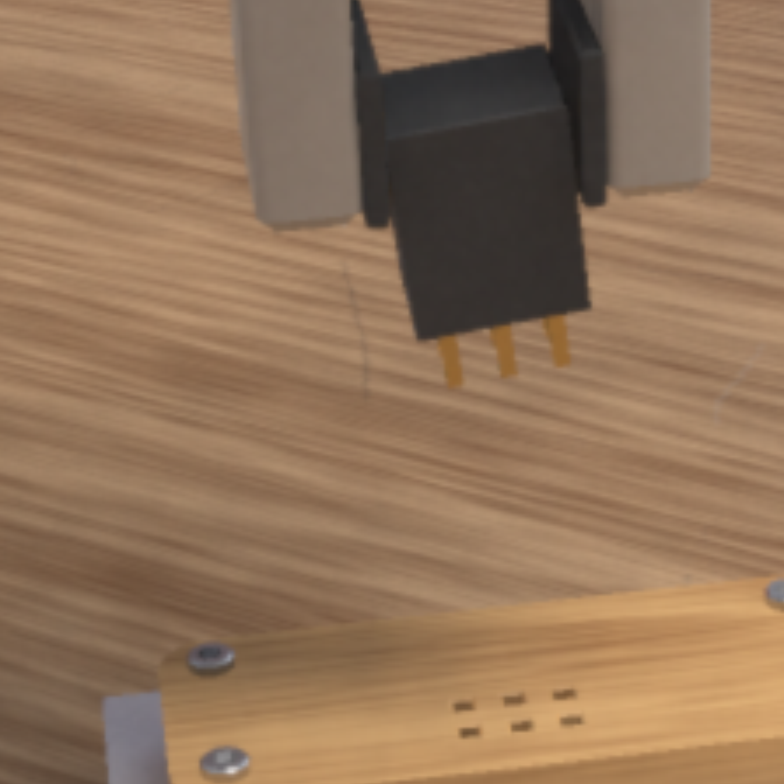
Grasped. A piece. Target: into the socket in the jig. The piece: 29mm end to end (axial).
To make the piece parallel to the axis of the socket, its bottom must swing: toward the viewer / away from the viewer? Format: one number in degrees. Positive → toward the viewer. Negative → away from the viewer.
11
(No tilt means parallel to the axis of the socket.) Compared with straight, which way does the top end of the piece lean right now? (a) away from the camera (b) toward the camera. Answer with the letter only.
b
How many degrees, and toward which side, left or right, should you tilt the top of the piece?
4 degrees, right
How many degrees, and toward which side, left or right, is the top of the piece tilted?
4 degrees, left
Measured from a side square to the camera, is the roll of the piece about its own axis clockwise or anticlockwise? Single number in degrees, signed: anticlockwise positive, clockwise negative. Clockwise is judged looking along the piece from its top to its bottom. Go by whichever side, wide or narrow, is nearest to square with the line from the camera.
4
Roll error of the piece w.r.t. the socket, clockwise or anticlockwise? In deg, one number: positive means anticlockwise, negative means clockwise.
0
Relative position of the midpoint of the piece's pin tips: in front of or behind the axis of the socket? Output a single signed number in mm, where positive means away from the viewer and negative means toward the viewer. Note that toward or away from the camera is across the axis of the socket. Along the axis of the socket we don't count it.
0.8
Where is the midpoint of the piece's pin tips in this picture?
(504, 356)
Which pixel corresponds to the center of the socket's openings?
(516, 711)
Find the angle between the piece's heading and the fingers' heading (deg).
9
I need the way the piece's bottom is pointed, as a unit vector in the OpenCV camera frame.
[0.12, 0.75, 0.65]
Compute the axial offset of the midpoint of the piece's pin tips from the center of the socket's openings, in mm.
38.4
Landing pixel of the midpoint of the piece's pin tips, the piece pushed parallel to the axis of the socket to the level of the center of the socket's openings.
(521, 707)
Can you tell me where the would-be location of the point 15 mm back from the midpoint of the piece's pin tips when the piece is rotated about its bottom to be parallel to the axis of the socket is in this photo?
(496, 208)
